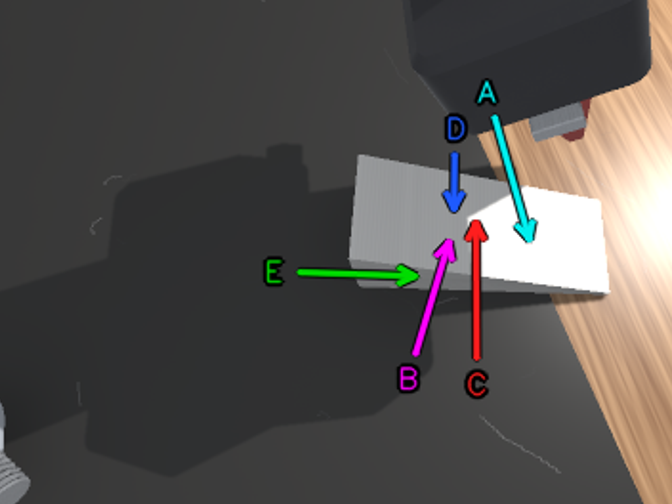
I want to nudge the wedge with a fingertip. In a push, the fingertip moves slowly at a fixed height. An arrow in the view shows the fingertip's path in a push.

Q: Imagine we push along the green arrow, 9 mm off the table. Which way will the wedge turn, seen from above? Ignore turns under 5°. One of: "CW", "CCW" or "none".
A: CCW

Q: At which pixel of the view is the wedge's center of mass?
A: [450, 231]

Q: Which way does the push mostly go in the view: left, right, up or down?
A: right

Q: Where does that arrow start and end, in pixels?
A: From [300, 272] to [414, 276]
